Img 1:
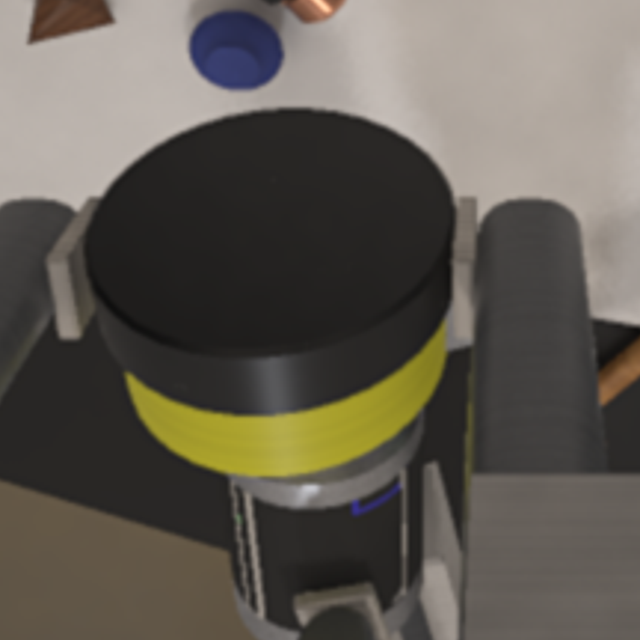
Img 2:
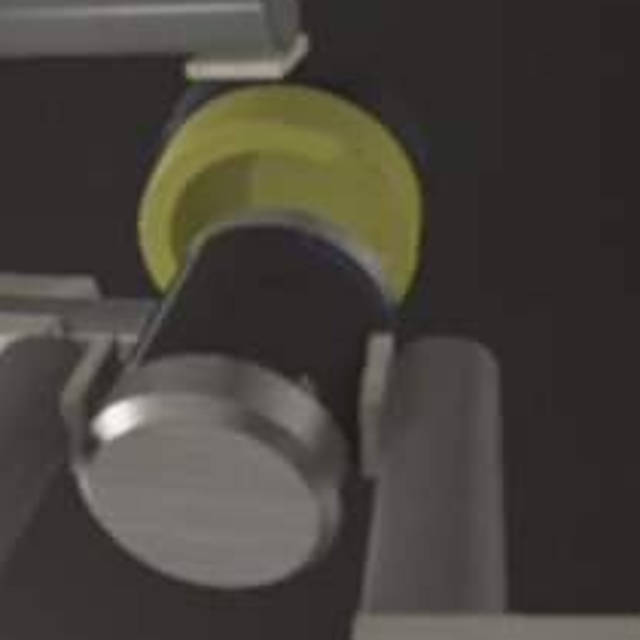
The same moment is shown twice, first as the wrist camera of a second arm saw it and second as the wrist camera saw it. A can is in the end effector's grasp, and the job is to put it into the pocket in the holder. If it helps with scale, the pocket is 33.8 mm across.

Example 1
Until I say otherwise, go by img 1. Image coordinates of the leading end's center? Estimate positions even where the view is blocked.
x=317, y=393
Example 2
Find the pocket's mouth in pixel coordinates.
x=290, y=345
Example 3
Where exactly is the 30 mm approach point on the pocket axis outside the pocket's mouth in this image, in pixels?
x=308, y=480
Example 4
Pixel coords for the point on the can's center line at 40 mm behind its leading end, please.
x=330, y=571
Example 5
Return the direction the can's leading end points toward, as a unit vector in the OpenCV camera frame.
[0.03, -0.86, -0.51]
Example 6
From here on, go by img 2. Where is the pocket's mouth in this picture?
x=278, y=246
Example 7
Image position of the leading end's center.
x=292, y=291
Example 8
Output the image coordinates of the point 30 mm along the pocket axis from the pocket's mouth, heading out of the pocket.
x=244, y=365
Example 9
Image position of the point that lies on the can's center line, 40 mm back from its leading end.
x=210, y=490
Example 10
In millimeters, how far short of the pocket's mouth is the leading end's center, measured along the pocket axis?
15.7 mm
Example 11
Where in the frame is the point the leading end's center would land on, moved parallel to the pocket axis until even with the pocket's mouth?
x=306, y=233
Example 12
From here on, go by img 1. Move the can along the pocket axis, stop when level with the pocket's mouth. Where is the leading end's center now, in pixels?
x=309, y=319
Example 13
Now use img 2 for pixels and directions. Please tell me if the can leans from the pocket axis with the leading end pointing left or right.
Right
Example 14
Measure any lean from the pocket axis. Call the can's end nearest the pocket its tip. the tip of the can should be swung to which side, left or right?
left
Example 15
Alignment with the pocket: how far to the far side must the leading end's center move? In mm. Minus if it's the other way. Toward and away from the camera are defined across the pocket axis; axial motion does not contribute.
3.6
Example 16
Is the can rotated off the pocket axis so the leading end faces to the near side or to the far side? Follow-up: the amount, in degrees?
Near side, 2.8°
